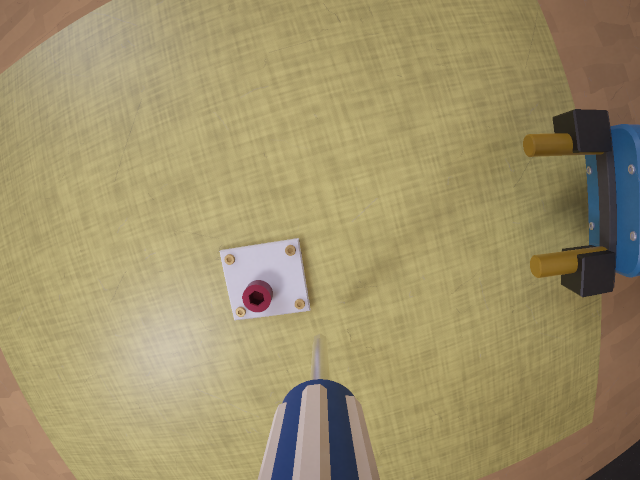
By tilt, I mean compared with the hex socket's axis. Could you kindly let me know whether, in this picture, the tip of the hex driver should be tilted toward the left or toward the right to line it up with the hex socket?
The tip should be tilted toward the left.

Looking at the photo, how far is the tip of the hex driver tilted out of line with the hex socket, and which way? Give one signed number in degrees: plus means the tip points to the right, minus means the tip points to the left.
3°

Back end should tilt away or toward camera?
away

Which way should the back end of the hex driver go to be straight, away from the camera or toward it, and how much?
Away from the camera, 8 degrees.

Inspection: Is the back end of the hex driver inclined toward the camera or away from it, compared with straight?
The back end is inclined 8° toward the camera.

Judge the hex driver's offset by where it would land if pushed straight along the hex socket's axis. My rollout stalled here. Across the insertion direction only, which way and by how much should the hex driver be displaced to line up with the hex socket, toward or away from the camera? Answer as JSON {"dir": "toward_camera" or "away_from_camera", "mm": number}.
{"dir": "toward_camera", "mm": 13}

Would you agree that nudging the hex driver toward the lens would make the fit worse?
No

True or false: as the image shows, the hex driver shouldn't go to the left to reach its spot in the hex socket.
False

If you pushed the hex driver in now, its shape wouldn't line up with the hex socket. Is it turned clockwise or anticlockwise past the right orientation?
It's turned clockwise past it.
